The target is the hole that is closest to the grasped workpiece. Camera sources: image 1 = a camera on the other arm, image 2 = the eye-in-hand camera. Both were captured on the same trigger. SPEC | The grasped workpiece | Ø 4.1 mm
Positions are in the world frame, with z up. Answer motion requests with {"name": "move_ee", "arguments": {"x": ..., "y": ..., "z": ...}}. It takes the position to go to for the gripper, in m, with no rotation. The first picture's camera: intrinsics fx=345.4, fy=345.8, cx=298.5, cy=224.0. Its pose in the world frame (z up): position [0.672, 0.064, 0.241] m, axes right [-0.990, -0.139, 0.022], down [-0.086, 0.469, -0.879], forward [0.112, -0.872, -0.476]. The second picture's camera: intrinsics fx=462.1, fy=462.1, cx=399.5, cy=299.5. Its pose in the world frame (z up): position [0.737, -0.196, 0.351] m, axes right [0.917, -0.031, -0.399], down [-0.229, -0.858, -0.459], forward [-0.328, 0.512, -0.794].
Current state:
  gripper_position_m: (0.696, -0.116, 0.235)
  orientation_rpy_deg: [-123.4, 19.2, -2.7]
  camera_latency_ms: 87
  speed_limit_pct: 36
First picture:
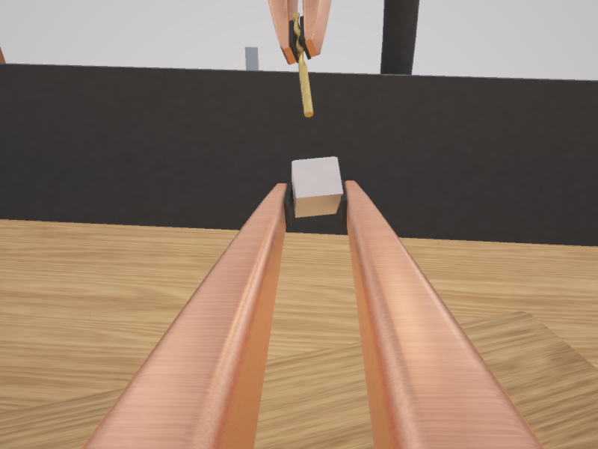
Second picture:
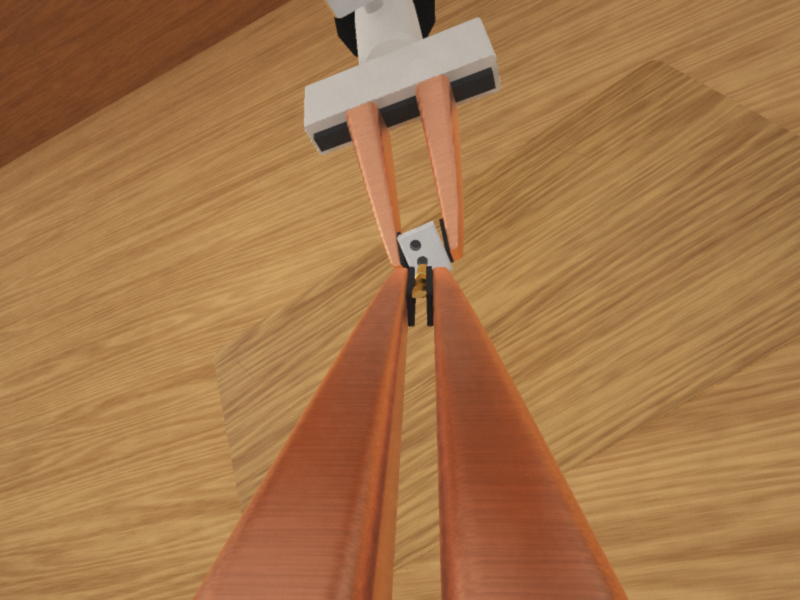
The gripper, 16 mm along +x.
{"name": "move_ee", "arguments": {"x": 0.712, "y": -0.116, "z": 0.235}}
